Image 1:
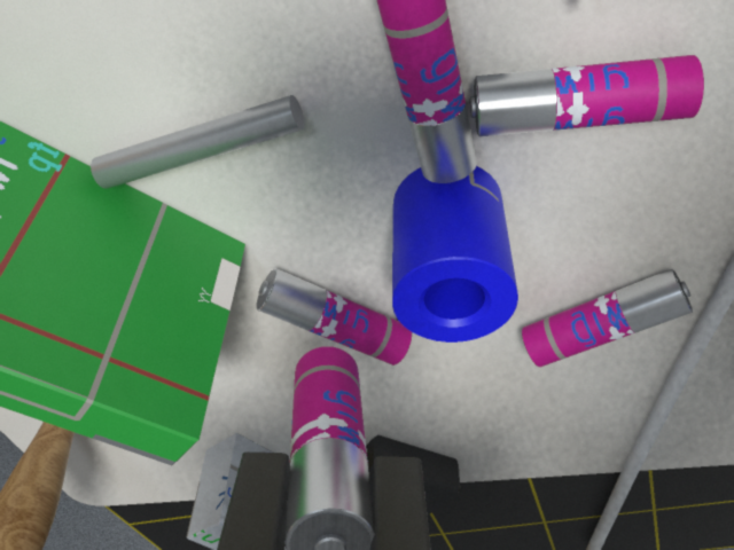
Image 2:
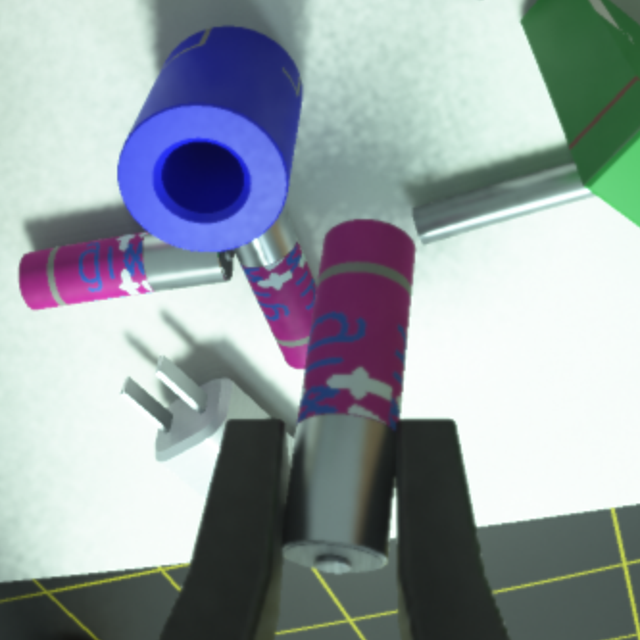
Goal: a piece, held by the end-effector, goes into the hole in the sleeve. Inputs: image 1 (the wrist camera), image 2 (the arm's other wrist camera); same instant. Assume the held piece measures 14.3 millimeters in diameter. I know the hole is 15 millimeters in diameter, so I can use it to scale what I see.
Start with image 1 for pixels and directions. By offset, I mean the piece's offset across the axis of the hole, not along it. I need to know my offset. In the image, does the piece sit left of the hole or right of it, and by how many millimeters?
Left of it, 29.9 mm

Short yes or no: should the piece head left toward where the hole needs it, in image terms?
No

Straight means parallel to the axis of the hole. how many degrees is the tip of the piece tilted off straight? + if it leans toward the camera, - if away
-20°

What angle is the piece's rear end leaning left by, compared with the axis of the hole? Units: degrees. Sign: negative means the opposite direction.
-6
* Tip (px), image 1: (326, 372)
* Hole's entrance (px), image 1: (454, 303)
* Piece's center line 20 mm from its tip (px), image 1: (327, 427)
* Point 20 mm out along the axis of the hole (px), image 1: (459, 368)
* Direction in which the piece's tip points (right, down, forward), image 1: [-0.06, -0.42, 0.91]
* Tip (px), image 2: (369, 244)
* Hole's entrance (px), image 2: (201, 182)
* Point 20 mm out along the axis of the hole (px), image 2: (182, 244)
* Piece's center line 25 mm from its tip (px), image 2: (352, 388)
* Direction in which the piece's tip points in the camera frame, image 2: [0.09, -0.92, 0.39]
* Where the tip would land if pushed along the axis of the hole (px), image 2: (370, 175)
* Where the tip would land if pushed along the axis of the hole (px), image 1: (333, 301)

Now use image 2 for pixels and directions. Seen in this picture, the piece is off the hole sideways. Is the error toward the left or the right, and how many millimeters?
Toward the right, 29.1 mm

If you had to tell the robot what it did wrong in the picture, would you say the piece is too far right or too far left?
I'd say it's too far right.
